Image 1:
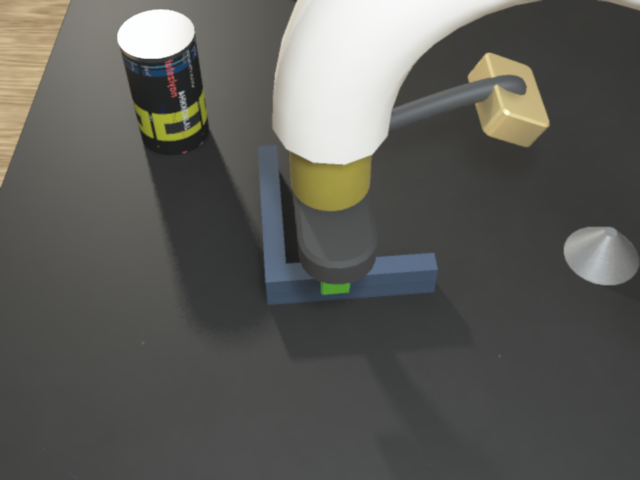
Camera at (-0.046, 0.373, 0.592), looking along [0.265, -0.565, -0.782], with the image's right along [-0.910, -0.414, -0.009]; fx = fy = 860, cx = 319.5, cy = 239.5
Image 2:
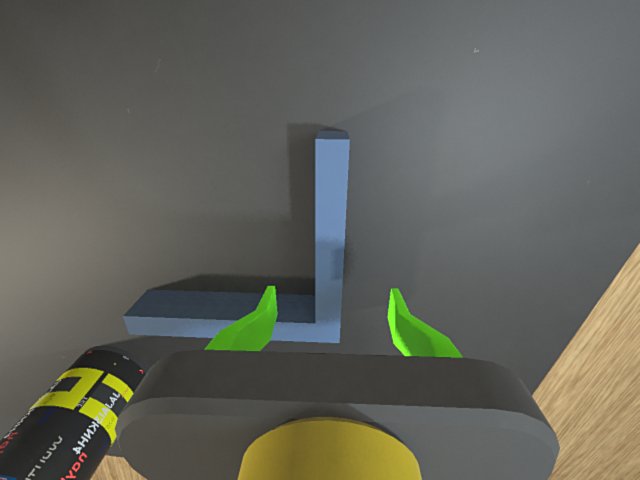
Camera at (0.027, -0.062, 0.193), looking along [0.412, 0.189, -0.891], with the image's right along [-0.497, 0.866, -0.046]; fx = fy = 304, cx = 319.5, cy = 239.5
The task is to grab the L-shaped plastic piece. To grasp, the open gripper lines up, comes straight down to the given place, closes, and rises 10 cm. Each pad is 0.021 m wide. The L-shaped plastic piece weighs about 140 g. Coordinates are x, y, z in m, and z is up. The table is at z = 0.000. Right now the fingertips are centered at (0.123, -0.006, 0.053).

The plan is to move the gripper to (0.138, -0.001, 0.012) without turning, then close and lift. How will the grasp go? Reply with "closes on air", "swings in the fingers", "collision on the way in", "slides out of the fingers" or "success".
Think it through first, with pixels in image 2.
Open fingertips: (282, 282) and (373, 284)
Their height above the table: 0.012 m
Way in: clear.
The fingers overlap it by 0.019 m from their tips.
Width at the pads: 0.017 m
Once gripped, the pads press on it head-on.
Weight: about 140 g
Center of mass: (275, 282), 0.038 m horizontally from the middle of where it's gripped
The pads can hold that.
Answer: success
